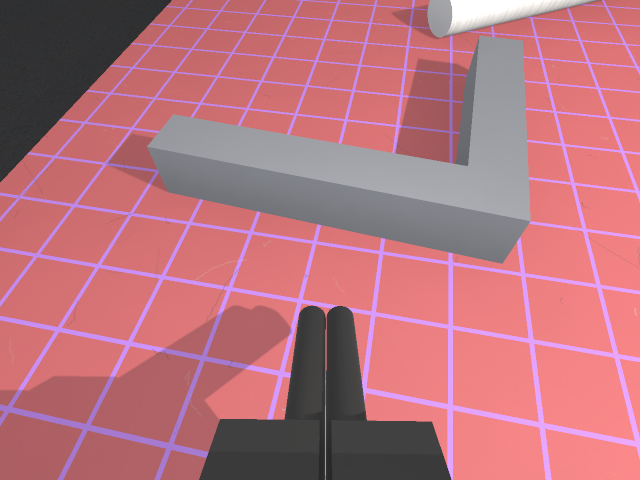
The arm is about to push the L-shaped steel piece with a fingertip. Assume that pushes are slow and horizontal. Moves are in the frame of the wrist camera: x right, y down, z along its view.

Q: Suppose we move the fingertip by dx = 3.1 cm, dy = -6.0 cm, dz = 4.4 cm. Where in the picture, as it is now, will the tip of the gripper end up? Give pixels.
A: (397, 157)

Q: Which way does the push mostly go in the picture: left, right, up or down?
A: up

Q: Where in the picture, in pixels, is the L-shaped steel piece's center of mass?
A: (401, 155)

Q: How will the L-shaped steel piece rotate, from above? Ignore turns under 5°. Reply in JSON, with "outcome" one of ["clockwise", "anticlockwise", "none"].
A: {"outcome": "none"}
